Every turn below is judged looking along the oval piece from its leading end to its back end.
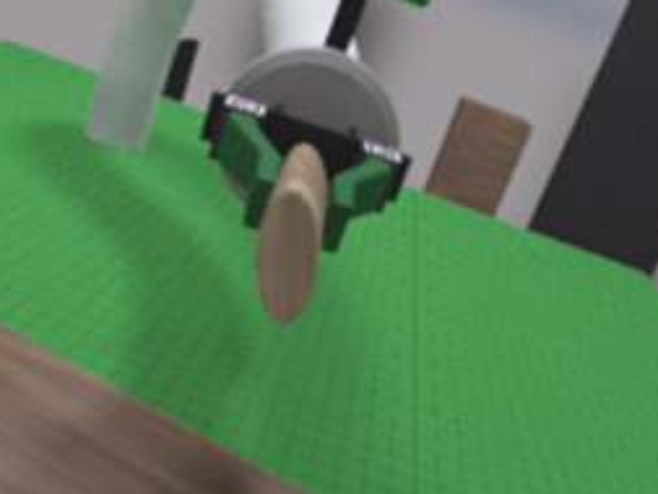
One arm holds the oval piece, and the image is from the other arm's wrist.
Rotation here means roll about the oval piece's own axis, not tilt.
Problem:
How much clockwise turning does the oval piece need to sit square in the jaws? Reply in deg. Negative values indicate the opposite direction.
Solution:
14
